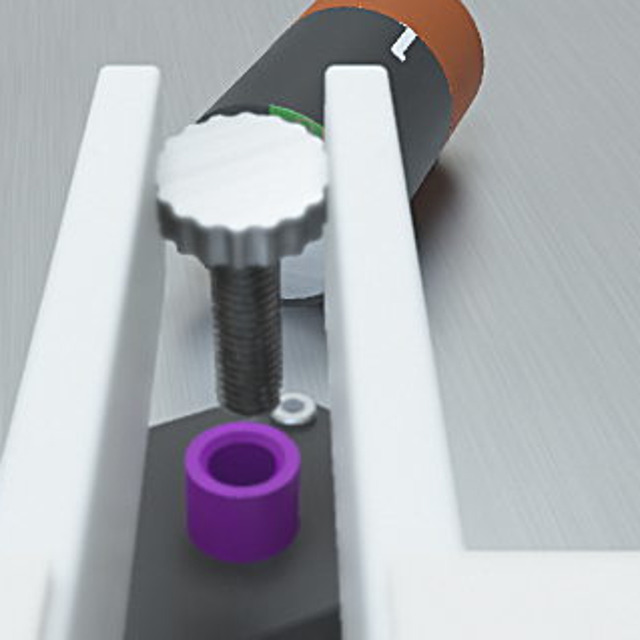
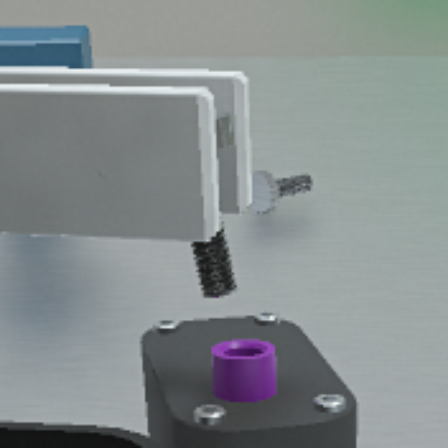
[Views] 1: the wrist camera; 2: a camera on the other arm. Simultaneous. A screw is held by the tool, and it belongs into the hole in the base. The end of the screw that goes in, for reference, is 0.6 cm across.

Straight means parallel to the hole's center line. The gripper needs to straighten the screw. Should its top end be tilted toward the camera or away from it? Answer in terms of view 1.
away
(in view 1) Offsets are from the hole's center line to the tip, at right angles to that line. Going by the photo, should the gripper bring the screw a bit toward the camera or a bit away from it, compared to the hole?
A bit away from the camera, 3.2 mm.
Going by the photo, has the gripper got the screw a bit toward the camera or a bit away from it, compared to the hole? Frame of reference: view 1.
A bit toward the camera, 3.2 mm.
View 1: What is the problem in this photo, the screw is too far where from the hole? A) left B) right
B
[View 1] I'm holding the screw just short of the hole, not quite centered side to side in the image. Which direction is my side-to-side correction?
Leftward.
